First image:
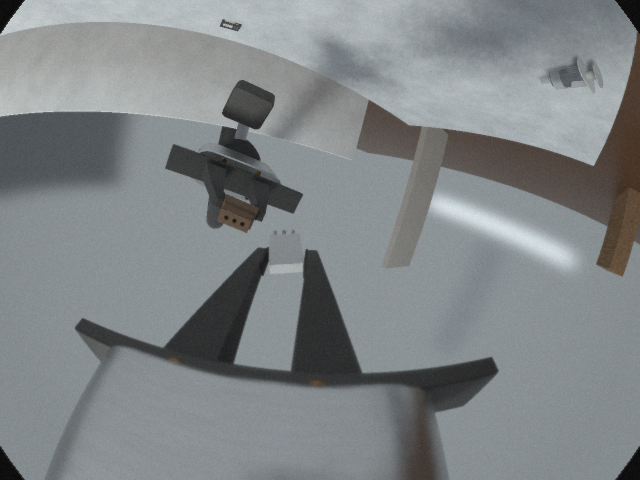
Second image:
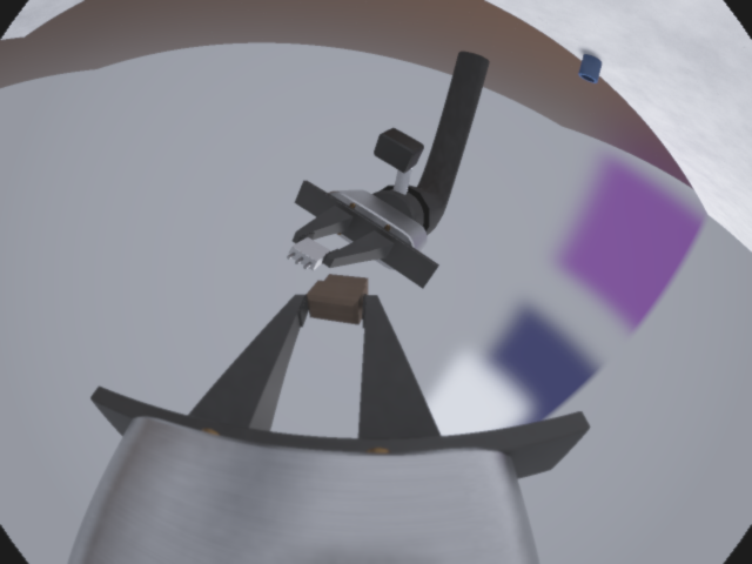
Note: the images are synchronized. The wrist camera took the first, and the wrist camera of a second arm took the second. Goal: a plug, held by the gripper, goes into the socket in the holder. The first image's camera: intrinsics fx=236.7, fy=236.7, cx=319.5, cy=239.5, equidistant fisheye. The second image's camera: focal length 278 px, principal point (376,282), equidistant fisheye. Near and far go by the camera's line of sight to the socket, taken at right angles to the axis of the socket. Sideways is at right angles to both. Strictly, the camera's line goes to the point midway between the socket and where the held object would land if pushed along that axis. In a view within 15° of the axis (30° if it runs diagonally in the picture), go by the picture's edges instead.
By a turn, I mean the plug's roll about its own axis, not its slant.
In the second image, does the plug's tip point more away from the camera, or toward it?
Toward
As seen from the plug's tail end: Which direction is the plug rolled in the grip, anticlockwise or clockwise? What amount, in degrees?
1° clockwise
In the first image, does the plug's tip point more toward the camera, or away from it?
Away
